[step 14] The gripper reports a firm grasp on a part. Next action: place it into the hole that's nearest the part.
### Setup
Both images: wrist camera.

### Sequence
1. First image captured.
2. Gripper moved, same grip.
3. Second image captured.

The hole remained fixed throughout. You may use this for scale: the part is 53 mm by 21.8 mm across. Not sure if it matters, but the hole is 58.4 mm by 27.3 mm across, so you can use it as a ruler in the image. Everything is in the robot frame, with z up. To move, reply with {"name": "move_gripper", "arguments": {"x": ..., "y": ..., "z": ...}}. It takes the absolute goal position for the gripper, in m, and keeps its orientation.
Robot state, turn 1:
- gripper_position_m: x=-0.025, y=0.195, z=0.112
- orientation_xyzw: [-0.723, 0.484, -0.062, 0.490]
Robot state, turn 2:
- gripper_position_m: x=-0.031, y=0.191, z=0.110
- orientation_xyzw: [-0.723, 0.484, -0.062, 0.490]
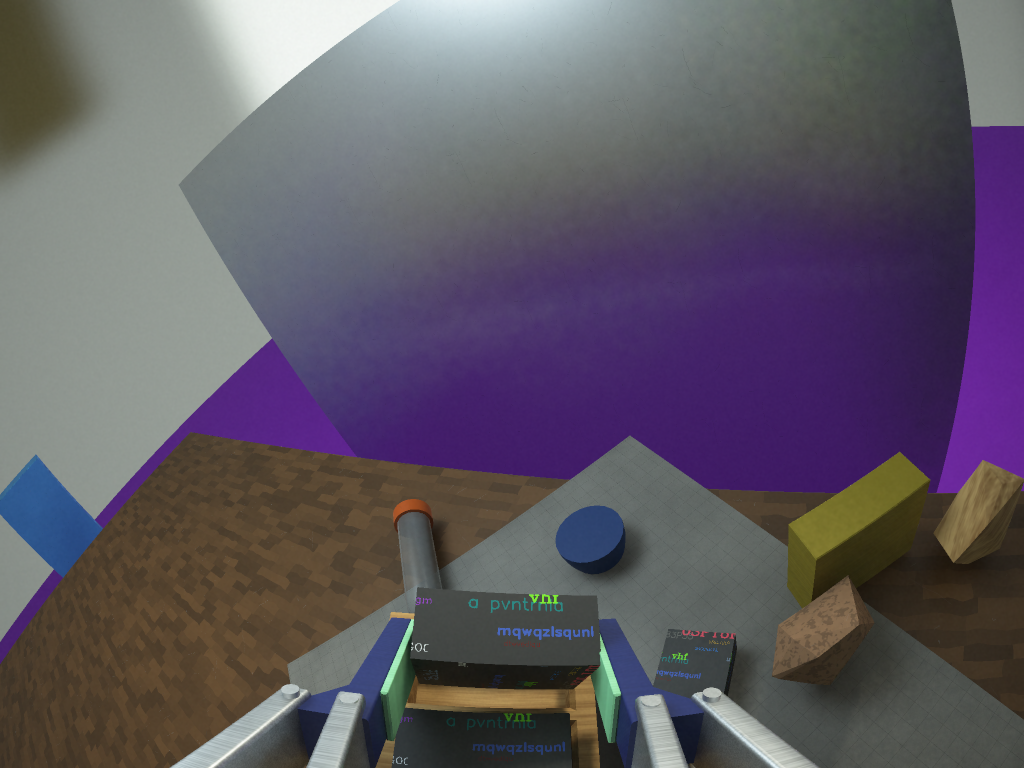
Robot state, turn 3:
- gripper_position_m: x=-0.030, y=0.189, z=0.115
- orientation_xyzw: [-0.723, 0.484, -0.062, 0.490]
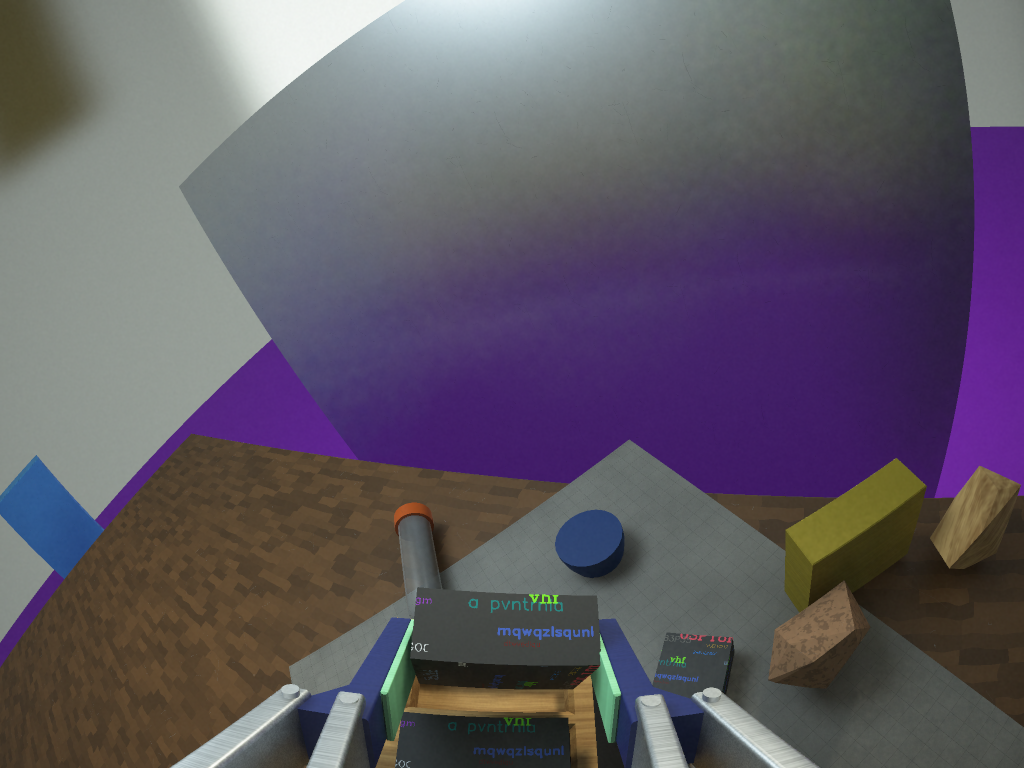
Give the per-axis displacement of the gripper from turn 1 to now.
x=-0.005, y=-0.006, z=0.003
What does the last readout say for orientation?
[-0.723, 0.484, -0.062, 0.490]
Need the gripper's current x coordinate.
-0.030 m
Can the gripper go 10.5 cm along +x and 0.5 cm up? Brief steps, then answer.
Now at x=-0.030, y=0.189, z=0.115
Move by x=0.105, y=0.000, z=0.005
x: -0.030 + 0.105 = 0.075
y: 0.189 + 0.000 = 0.189
z: 0.115 + 0.005 = 0.120
Answer: {"name": "move_gripper", "arguments": {"x": 0.075, "y": 0.189, "z": 0.120}}
